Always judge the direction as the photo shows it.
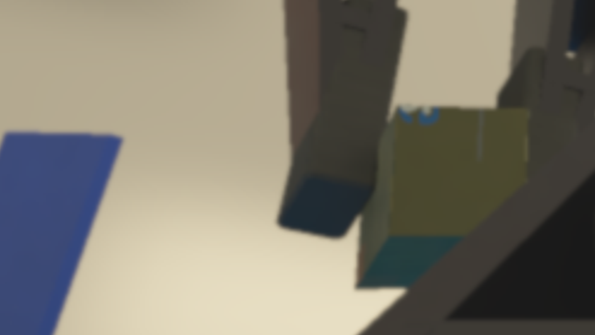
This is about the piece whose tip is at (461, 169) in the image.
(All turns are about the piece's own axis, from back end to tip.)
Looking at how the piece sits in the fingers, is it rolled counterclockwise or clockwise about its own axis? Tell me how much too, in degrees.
11 deg counterclockwise
